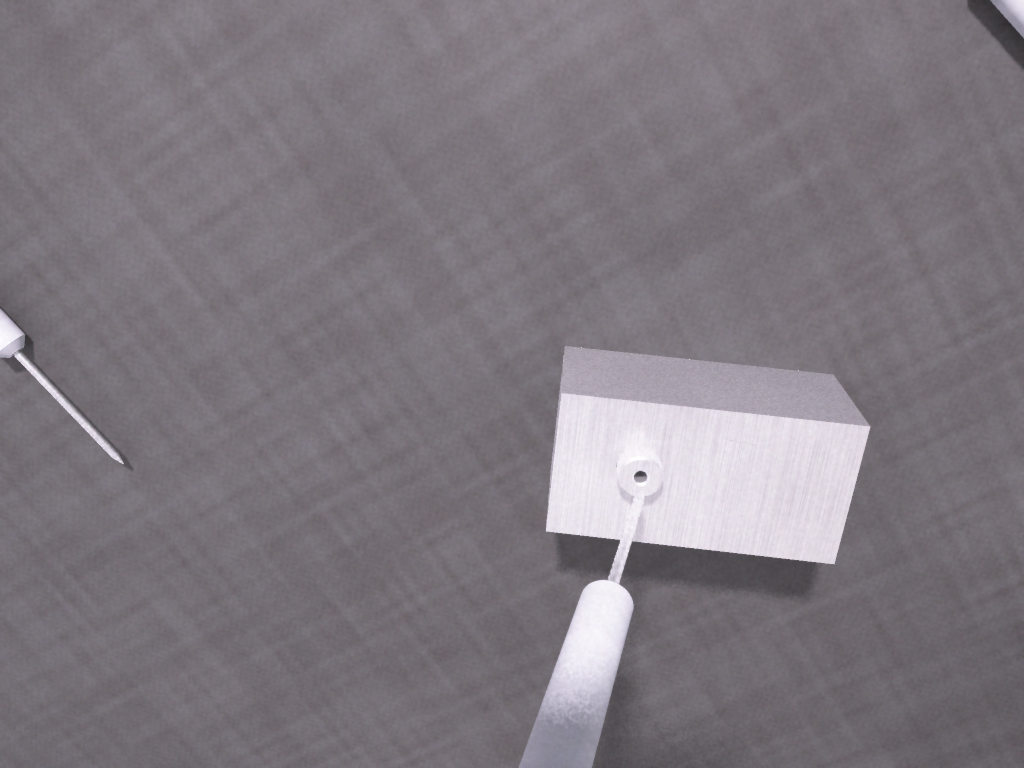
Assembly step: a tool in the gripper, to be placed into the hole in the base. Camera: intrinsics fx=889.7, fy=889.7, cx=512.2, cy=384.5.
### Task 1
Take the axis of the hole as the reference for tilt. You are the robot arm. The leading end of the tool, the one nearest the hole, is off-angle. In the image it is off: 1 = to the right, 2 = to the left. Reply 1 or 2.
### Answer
1

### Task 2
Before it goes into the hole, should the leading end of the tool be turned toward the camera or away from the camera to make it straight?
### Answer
toward

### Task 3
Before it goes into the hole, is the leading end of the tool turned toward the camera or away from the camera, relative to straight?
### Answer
away
